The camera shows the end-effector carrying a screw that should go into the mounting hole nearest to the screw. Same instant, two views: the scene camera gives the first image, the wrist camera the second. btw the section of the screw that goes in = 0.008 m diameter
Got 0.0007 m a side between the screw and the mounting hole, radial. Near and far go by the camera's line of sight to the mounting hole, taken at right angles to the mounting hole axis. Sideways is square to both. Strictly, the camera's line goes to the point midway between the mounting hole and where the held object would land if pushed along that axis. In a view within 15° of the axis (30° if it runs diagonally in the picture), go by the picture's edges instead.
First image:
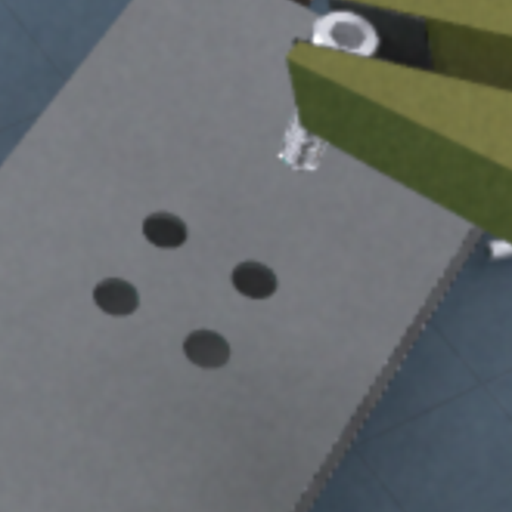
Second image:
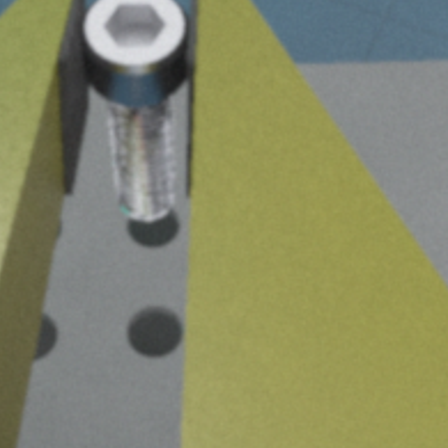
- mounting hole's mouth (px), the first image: (254, 280)
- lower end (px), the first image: (299, 155)
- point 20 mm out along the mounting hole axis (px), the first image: (272, 221)
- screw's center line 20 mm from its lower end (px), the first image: (324, 93)
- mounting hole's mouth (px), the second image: (154, 331)
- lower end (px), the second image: (146, 196)
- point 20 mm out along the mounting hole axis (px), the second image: (151, 271)
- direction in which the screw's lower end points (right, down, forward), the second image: [-0.01, 0.59, 0.81]
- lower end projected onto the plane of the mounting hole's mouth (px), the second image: (154, 338)
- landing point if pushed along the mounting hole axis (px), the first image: (259, 283)
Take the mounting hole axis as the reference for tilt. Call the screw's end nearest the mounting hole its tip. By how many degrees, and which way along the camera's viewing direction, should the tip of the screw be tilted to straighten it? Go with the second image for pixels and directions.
3° toward the camera
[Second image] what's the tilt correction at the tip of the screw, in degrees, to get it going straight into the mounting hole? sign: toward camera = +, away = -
+3°
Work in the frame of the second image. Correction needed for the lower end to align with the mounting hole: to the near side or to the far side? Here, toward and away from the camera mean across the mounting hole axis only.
far side
